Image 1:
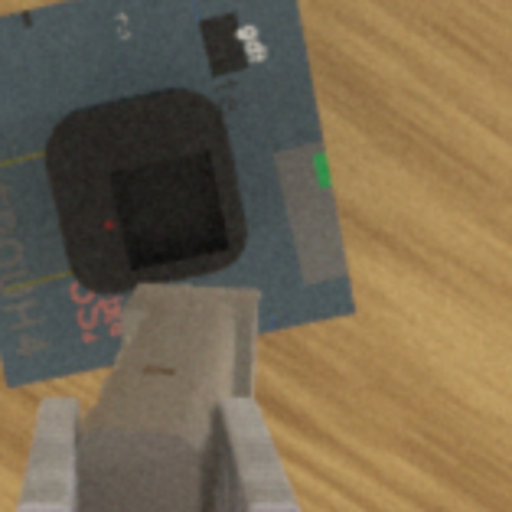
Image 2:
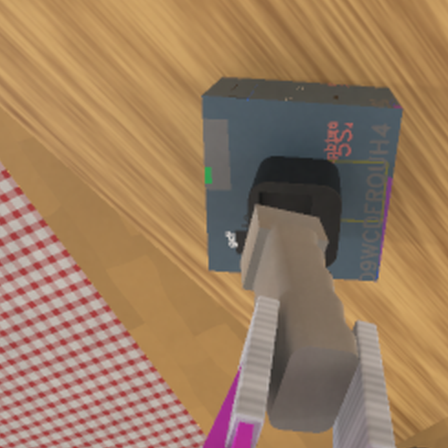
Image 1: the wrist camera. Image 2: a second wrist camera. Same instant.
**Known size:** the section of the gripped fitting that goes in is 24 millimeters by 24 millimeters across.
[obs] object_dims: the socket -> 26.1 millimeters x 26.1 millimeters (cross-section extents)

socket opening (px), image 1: (169, 211)
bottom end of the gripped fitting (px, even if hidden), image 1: (197, 342)
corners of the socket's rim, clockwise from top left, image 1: (108, 172), (209, 150), (230, 249), (130, 271)
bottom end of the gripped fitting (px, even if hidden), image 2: (278, 238)
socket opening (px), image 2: (284, 217)
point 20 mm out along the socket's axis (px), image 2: (281, 235)
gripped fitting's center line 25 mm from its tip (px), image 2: (286, 271)
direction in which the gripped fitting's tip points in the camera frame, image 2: [-0.15, -0.46, 0.87]
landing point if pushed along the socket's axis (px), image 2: (288, 182)
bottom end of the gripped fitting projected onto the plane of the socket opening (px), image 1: (180, 282)

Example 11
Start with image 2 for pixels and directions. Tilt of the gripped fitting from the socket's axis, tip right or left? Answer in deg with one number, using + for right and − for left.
-10

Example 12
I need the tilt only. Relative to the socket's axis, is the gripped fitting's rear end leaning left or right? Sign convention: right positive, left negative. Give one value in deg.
10

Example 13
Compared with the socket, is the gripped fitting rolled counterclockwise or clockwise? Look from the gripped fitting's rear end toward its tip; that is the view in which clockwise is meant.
clockwise

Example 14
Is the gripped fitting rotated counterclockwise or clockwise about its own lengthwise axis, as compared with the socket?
clockwise

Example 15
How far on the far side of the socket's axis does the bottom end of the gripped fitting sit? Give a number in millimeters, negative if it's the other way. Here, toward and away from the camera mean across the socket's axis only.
-18.7

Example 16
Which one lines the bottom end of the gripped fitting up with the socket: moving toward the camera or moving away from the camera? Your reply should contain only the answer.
away

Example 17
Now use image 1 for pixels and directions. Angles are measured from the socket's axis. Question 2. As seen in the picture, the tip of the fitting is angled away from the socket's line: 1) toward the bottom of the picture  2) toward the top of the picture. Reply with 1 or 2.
2
